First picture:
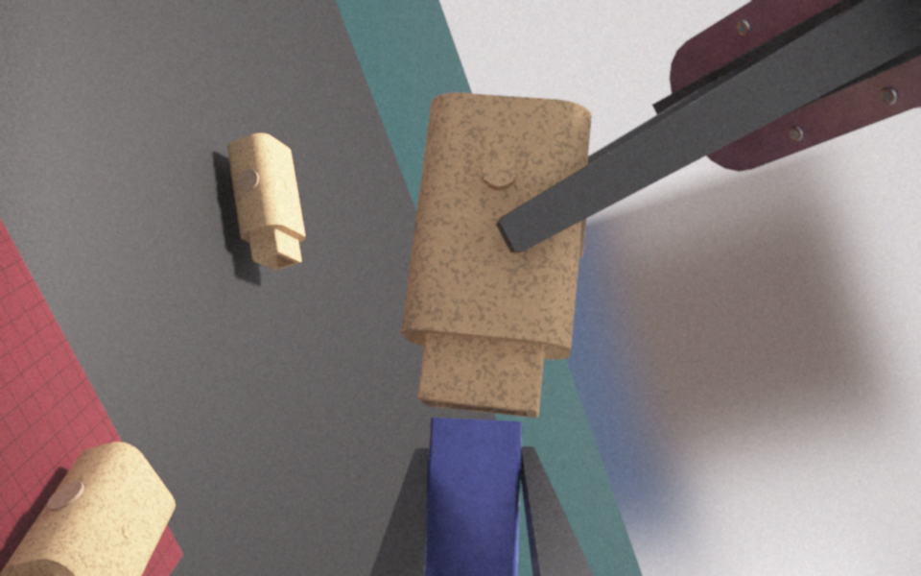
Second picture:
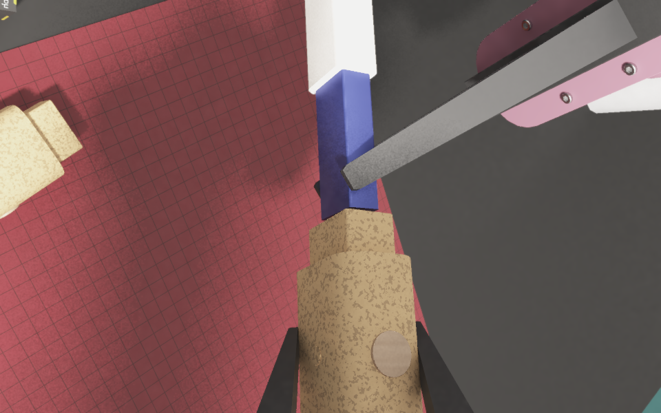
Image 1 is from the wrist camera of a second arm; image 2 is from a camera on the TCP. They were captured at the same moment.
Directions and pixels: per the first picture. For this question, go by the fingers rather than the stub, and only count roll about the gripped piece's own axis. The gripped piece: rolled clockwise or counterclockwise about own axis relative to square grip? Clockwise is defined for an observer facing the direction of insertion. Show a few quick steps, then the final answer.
Across its leading end, its midline runs from x=421, y=402 to x=537, y=415
Square in the fingers, that would run from x=425, y=400 to x=530, y=416
So it's rolled about 29° clockwise
Final answer: clockwise

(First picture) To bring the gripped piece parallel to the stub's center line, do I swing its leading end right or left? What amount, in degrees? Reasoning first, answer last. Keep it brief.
Leading end at x=479, y=409
50 mm back along its center line: x=502, y=196
If it were straight, that would be at x=488, y=192
The difference has a component of 14.5 px right
At about 4.27 px/mm, that's 14.5 / 4.27 = 3.4 mm
Its back end leans asin(3.4 / 50) = 4° that way, so its leading end points left
Final answer: right, 4 degrees

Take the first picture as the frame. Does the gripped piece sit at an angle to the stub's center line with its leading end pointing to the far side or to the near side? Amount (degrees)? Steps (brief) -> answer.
Leading end at x=479, y=409
50 mm back along its center line: x=502, y=196
If it were straight, that would be at x=488, y=192
The difference has a component of 2.2 px to the far side
At about 1.19 px/mm, that's 2.2 / 1.19 = 1.8 mm
Its back end leans asin(1.8 / 50) = 2° that way, so its leading end points to the near side
Final answer: near side, 2 degrees
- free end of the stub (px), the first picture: x=477, y=420
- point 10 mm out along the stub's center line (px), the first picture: x=479, y=375
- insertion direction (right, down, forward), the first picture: [-0.05, 0.98, -0.18]
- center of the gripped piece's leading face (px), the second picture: x=349, y=222
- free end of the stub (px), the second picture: x=349, y=214
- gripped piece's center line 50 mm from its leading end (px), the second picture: x=357, y=383
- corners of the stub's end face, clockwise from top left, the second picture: x=320, y=220, x=350, y=206, x=379, y=209, x=348, y=222
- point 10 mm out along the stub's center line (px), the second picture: x=350, y=245
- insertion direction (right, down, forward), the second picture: [-0.05, -0.97, 0.23]
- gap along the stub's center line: 2.5 mm
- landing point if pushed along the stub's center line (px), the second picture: x=348, y=214
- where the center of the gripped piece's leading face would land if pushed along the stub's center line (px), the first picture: x=479, y=420
